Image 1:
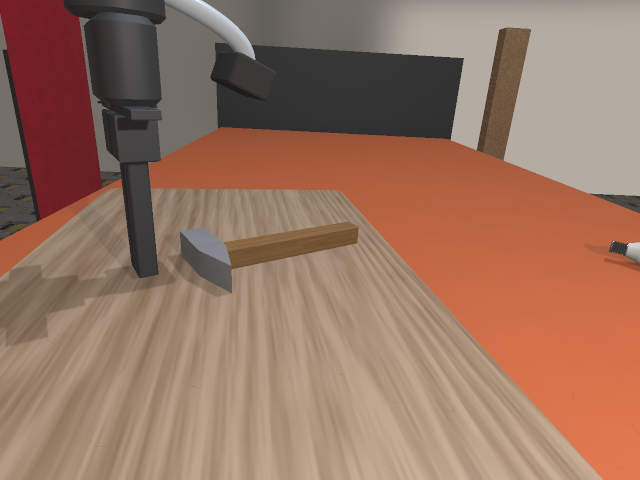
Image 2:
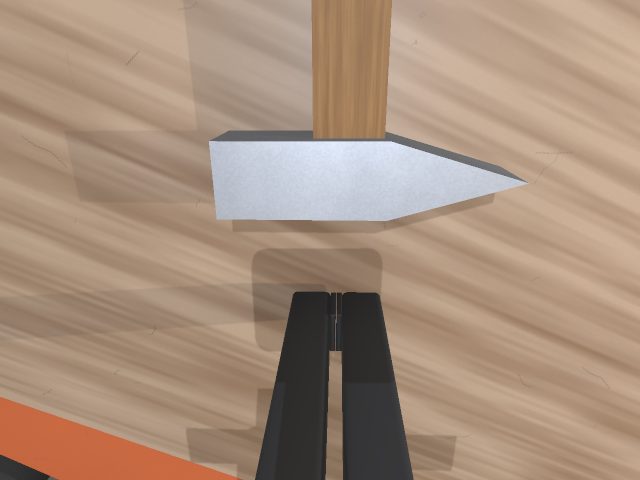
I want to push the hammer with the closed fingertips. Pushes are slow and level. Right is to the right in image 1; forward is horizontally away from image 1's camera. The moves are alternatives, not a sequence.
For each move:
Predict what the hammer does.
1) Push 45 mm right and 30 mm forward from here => It slides along with almost no turn.
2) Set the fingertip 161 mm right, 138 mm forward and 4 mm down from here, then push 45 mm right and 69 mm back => It slides, and turns clockwise by about 20° (seen from above).
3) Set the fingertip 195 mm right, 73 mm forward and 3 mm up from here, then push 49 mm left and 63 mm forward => It slides, and turns counterclockwise by about 25° (seen from above).
